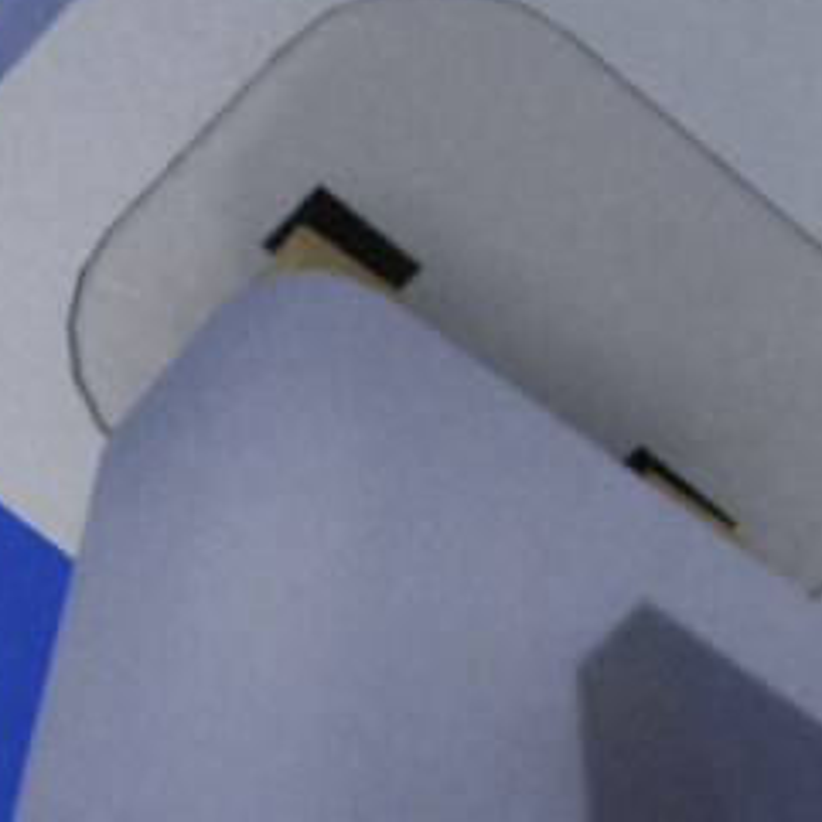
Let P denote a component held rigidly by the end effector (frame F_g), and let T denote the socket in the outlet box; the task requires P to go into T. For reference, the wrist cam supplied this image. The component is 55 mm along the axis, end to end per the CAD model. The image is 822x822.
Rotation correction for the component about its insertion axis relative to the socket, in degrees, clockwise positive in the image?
+4
